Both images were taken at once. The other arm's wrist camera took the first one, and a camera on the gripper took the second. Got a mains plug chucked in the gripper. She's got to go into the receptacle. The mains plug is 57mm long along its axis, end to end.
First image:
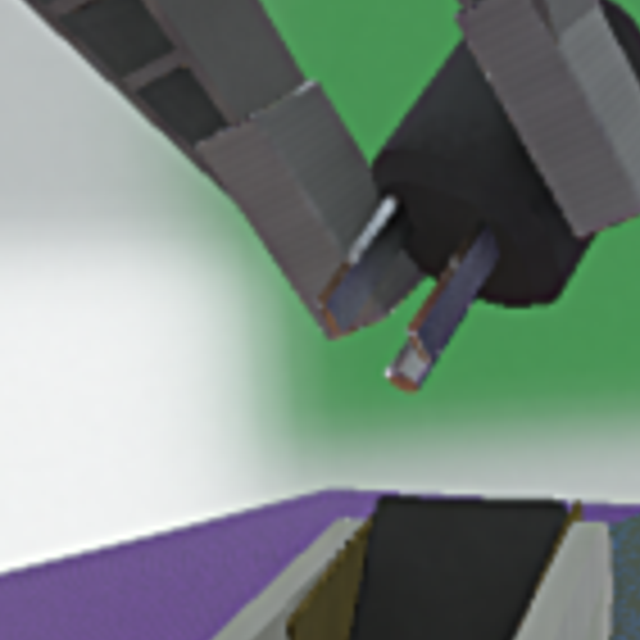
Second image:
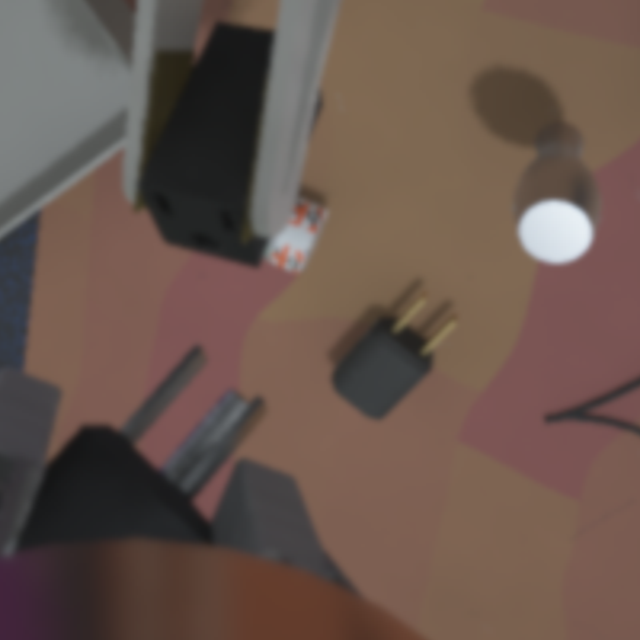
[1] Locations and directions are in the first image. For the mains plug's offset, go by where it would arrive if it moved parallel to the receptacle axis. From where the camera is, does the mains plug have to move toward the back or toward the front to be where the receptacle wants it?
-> front
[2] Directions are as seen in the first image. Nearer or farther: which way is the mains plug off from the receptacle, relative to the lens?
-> Farther
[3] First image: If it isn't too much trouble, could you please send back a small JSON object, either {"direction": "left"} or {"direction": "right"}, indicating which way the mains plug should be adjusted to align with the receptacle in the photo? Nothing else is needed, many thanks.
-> {"direction": "right"}
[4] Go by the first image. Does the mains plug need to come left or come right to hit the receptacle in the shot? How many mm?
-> Right, 15.2 mm
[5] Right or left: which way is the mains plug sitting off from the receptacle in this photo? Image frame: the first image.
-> left
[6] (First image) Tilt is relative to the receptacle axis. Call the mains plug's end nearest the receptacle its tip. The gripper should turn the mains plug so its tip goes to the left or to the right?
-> So the tip goes to the right.
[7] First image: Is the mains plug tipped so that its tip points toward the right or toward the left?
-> Its tip points toward the left.
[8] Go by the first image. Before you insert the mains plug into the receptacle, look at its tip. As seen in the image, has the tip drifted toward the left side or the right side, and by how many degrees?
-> The left side, 20 degrees
